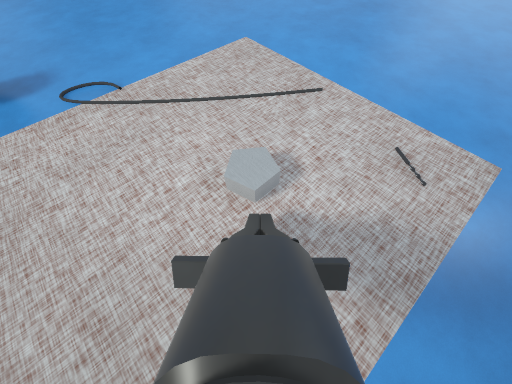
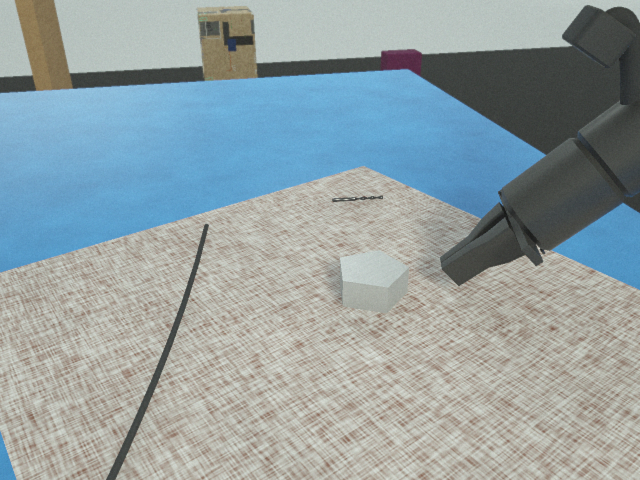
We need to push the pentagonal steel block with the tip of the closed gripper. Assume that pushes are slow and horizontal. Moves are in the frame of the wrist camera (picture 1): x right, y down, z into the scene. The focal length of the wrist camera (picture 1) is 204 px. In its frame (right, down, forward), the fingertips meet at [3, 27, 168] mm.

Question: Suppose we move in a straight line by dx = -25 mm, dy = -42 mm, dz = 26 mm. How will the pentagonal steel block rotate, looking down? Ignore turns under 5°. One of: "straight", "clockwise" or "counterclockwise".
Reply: clockwise
